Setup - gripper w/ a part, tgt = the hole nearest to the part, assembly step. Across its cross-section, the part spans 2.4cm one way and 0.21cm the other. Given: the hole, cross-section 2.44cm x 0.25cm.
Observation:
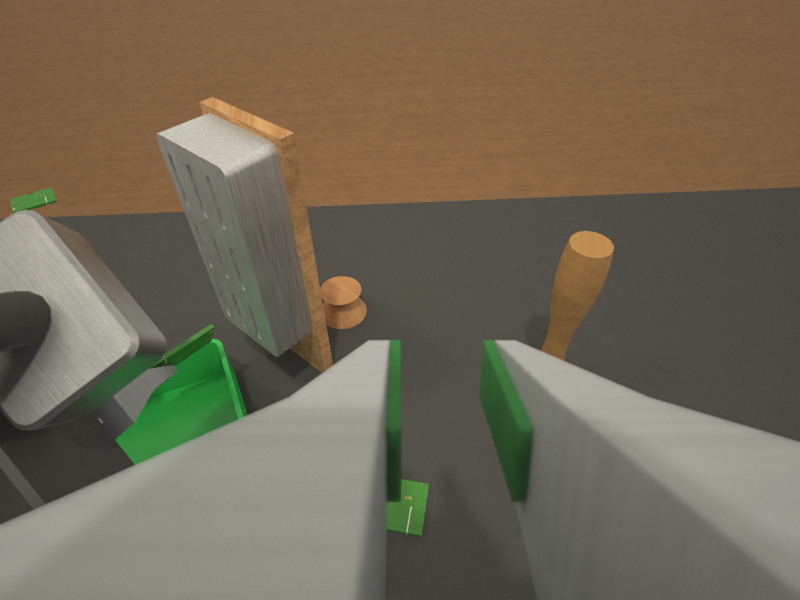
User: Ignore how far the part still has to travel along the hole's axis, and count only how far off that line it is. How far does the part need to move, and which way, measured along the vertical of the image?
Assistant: 1 mm toward the top

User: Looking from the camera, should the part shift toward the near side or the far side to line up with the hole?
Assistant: Near side

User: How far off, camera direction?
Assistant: 3 mm too far from the camera.

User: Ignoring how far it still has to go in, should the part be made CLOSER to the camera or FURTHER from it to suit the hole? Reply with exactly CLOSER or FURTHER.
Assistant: CLOSER
